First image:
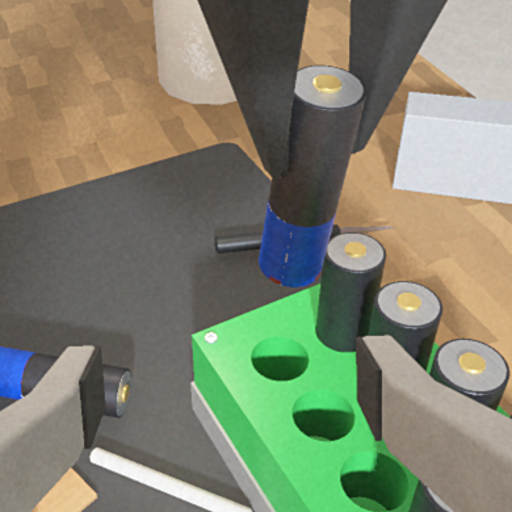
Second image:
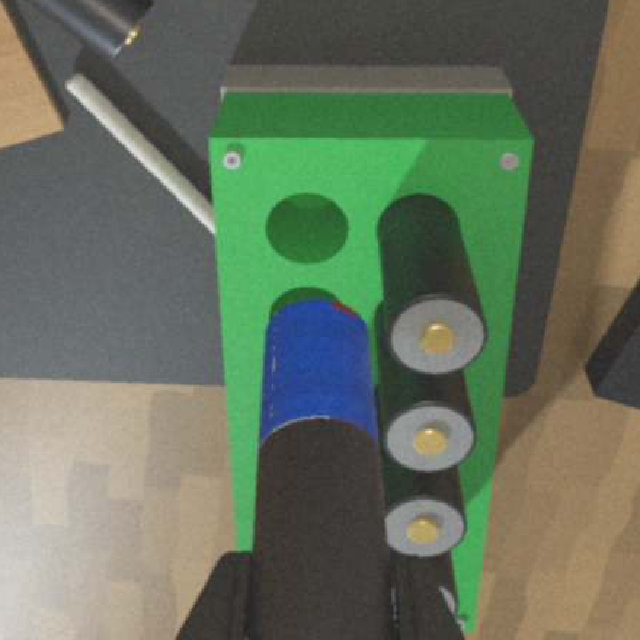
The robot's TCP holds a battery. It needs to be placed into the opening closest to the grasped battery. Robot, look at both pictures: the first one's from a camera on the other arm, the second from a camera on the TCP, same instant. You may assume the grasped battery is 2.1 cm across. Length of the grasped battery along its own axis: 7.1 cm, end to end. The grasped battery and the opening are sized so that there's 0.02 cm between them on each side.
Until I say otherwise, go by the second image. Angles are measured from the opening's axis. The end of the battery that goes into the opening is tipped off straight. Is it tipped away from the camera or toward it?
toward
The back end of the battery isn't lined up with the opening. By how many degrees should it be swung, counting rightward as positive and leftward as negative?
-2°
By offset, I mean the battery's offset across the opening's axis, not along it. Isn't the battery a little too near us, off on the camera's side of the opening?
Yes
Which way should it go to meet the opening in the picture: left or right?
Left
